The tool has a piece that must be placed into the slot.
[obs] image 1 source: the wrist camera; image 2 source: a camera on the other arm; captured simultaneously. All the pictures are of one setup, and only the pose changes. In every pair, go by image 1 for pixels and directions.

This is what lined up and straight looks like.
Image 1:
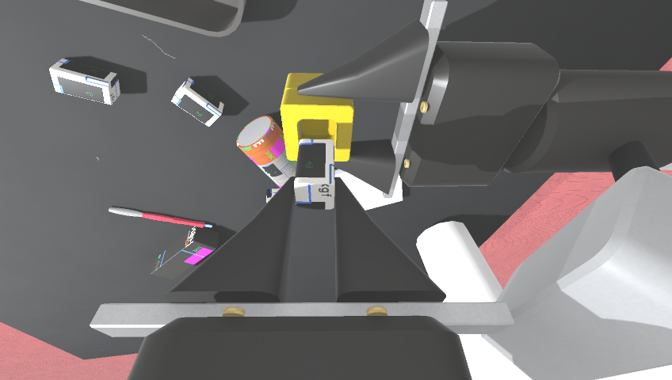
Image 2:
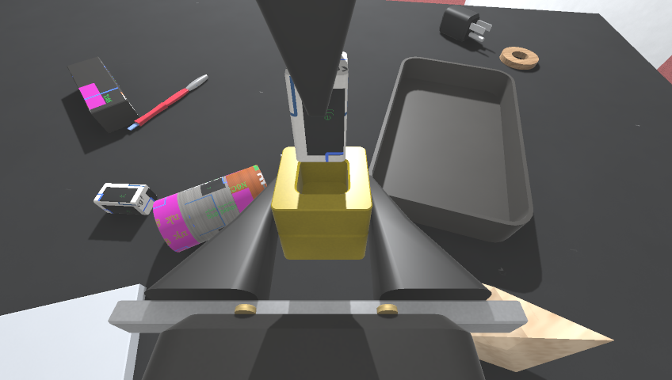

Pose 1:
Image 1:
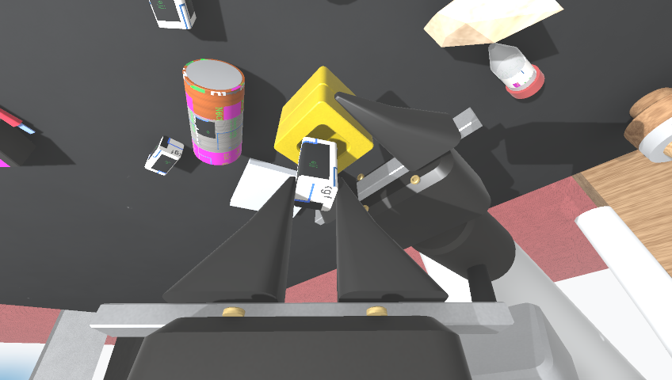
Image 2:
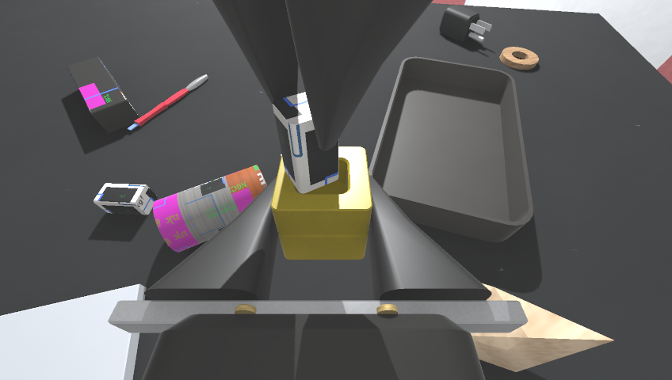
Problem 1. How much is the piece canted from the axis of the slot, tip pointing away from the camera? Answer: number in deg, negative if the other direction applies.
0.0

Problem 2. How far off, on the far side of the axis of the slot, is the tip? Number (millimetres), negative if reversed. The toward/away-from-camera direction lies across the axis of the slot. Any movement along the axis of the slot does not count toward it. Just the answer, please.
3.1

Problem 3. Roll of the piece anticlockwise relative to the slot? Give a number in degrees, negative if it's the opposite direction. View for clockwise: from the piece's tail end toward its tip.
30.3

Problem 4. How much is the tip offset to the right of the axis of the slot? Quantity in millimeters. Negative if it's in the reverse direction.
-2.9

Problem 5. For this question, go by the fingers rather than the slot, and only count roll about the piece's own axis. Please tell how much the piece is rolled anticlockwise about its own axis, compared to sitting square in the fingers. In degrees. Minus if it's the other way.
-12.5

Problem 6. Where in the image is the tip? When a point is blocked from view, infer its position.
x=317, y=152

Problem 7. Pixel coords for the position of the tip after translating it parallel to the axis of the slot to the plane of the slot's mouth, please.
x=317, y=152

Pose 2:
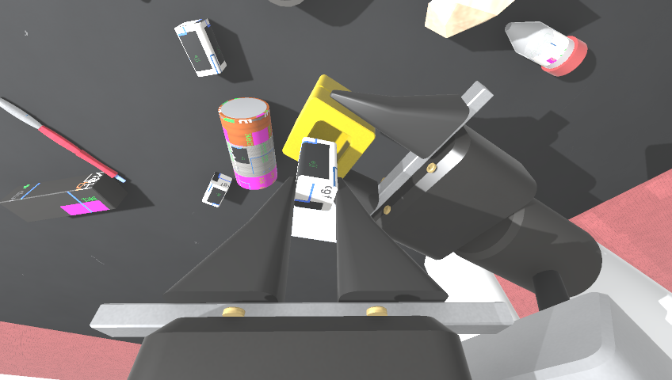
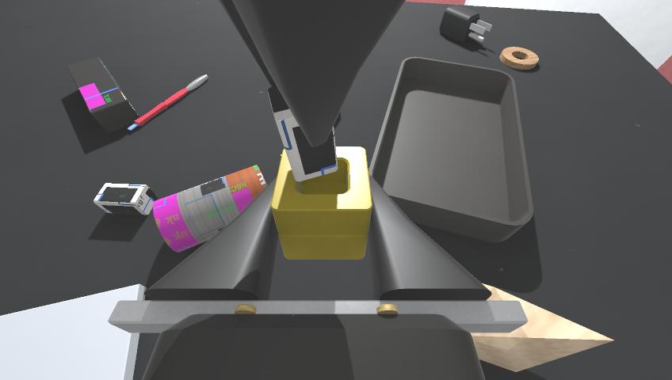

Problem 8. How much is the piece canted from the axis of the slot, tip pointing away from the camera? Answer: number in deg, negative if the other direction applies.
-6.6

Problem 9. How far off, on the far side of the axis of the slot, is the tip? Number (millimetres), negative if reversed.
2.9

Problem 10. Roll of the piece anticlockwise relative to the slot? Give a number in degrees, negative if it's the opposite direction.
16.4

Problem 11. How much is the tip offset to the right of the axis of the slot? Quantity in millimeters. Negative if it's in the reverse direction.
-3.5

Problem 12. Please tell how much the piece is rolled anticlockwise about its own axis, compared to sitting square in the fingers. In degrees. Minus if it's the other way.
-12.3

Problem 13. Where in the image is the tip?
x=317, y=152

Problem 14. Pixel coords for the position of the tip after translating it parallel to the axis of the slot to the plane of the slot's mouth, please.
x=318, y=147

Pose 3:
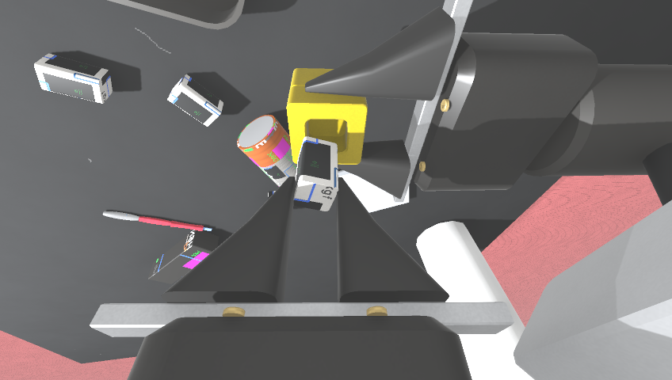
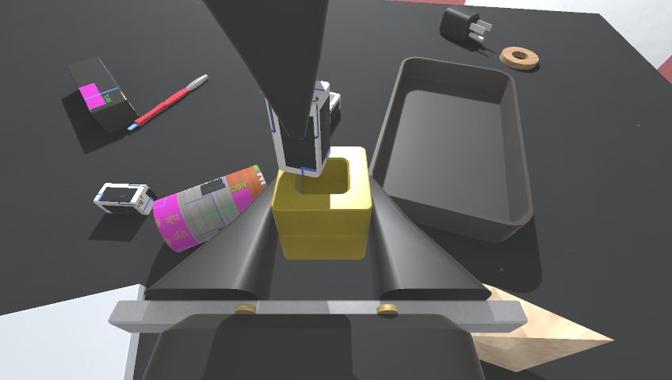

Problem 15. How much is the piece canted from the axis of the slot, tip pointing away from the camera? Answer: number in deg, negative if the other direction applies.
0.4

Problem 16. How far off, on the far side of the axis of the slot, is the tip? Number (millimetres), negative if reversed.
6.6

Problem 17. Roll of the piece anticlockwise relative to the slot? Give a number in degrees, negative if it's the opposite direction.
-15.8

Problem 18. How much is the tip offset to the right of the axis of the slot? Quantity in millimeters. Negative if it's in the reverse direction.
-4.4

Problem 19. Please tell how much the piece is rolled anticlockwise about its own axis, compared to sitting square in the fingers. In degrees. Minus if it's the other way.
-15.8

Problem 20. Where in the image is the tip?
x=317, y=152

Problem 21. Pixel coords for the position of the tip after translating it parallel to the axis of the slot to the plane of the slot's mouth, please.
x=317, y=148

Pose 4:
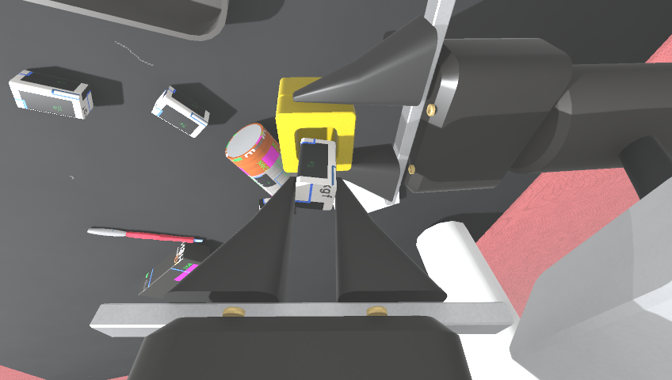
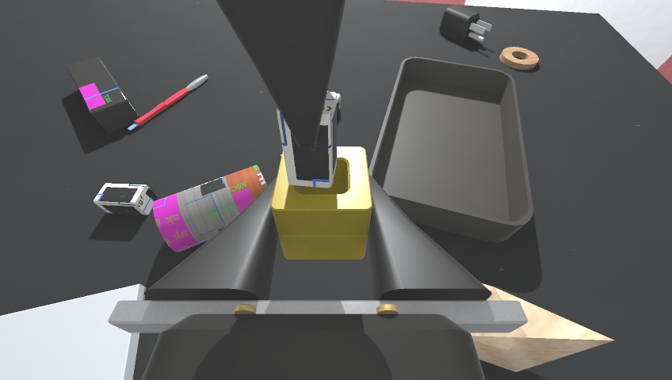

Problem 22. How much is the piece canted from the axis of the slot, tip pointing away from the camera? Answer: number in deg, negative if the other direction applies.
0.0

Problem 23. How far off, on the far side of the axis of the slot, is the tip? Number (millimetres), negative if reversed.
3.5

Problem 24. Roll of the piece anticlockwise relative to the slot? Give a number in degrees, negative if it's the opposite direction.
-7.4

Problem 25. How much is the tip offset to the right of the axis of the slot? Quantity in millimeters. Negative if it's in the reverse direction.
-0.2

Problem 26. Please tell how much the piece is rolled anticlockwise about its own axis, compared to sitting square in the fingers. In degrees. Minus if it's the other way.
-7.2

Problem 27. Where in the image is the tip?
x=317, y=152

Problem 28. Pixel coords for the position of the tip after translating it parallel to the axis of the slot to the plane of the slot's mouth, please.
x=317, y=151

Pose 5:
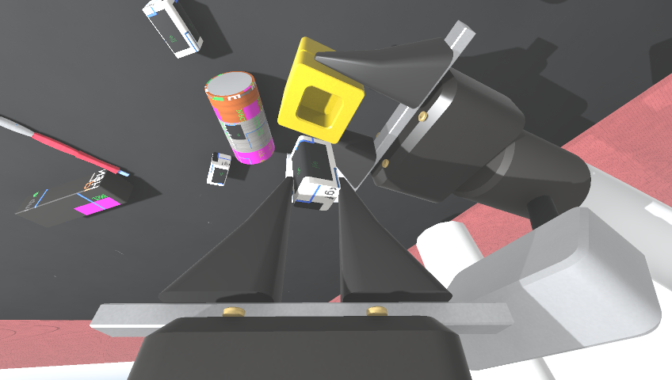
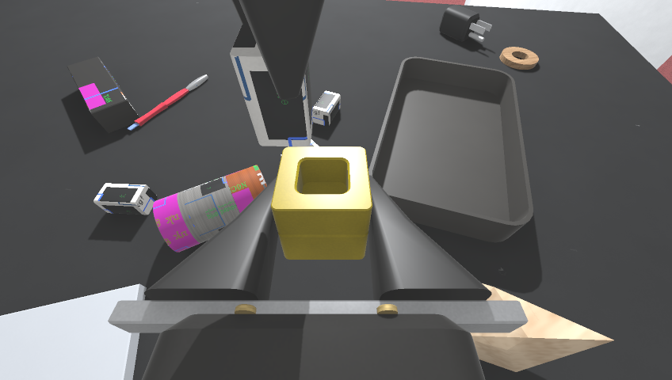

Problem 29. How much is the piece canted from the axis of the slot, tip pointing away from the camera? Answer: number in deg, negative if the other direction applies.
-2.5

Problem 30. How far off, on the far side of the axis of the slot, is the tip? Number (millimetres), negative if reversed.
9.9

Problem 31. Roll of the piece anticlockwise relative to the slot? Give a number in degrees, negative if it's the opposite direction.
-0.3

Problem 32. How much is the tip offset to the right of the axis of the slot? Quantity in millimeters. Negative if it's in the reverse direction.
-3.0

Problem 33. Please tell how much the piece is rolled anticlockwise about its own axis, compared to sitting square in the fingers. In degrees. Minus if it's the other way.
-23.4

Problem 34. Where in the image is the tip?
x=310, y=151

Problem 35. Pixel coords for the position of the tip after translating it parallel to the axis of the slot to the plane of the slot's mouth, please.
x=312, y=126
